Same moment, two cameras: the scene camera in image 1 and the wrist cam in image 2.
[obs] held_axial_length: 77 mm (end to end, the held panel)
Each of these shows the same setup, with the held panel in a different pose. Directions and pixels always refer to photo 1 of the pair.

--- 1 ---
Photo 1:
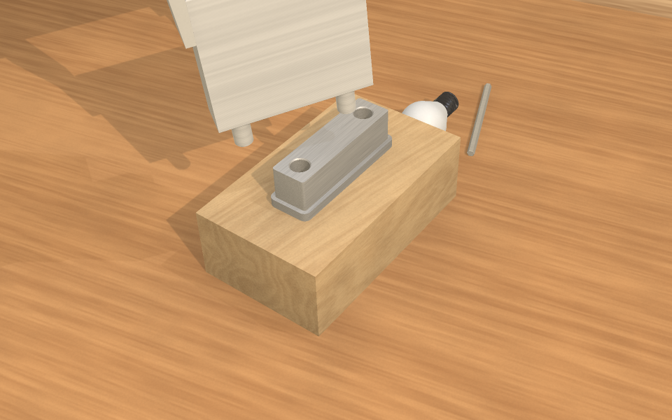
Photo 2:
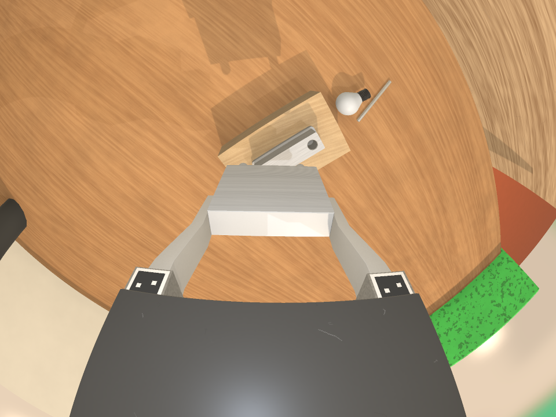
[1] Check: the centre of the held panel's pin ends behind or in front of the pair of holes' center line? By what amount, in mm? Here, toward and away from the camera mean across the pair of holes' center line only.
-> 7.9 mm in front
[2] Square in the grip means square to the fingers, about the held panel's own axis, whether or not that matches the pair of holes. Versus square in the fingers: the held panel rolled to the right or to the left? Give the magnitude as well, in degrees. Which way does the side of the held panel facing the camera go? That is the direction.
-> 0°
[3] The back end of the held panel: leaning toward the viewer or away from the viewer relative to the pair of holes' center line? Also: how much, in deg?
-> 4° toward
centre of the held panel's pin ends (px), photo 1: (296, 124)
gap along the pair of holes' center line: 14.1 mm

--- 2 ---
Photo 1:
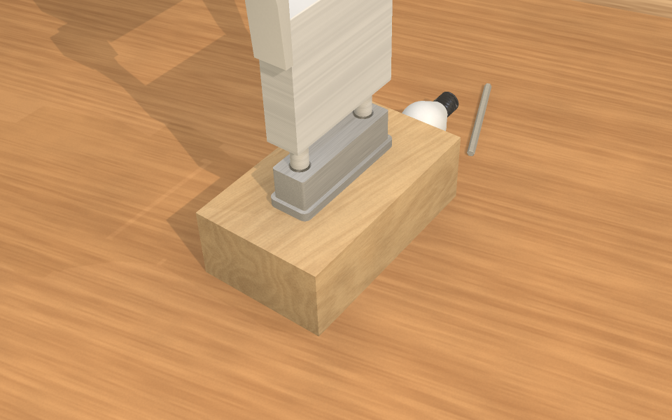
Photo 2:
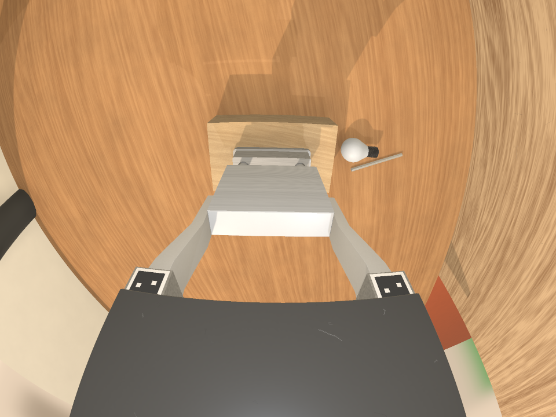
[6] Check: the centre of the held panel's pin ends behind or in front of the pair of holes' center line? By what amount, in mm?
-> 0.0 mm
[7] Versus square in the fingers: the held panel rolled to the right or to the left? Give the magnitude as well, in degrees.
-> 0°
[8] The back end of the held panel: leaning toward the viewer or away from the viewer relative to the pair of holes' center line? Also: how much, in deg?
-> 0°
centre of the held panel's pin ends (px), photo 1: (332, 137)
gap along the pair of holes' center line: 0.2 mm

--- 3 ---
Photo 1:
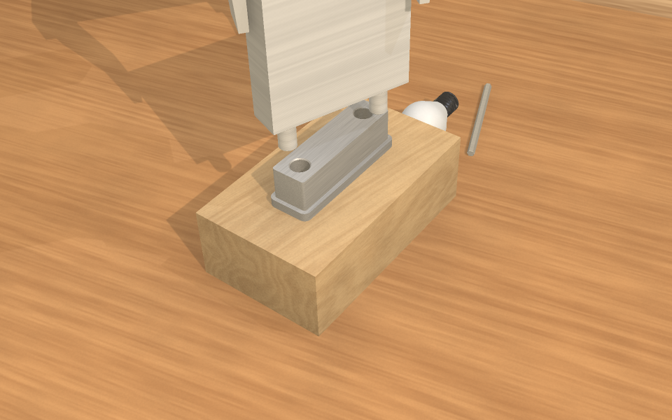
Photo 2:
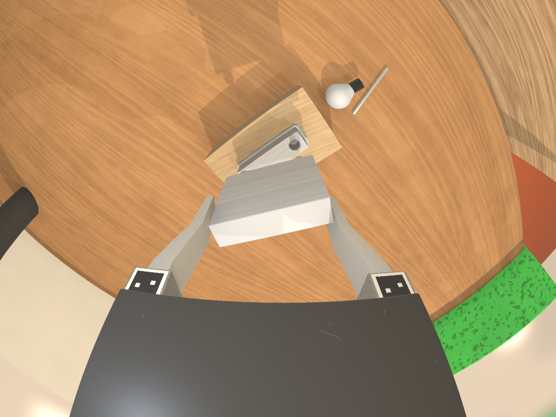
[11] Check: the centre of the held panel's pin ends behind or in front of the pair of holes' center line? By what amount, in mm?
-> 3.0 mm in front
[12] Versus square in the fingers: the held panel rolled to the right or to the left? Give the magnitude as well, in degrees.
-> 17° right
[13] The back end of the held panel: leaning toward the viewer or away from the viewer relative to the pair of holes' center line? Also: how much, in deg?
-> 0°
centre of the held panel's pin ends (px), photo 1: (334, 127)
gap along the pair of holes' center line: 7.9 mm

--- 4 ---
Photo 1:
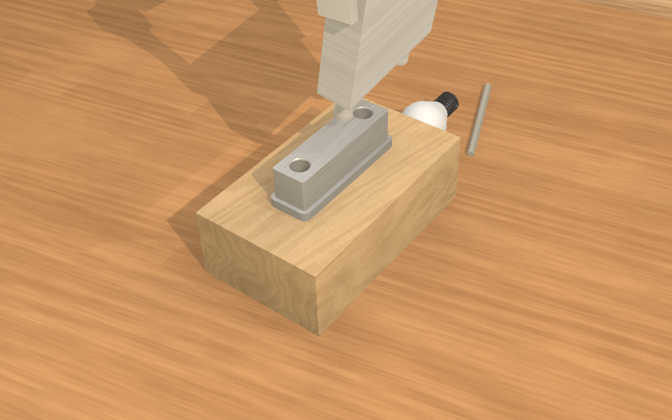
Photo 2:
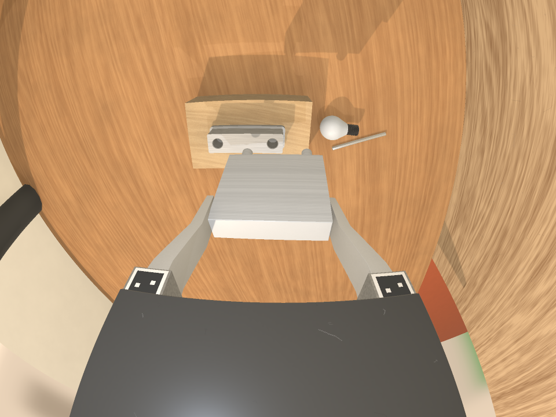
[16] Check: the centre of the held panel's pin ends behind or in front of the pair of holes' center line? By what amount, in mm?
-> 20.1 mm behind
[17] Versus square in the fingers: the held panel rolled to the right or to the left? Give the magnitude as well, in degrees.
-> 3° right
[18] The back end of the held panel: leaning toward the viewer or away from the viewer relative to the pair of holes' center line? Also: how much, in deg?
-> 9° toward
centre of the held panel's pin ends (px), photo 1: (371, 86)
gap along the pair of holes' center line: 12.9 mm
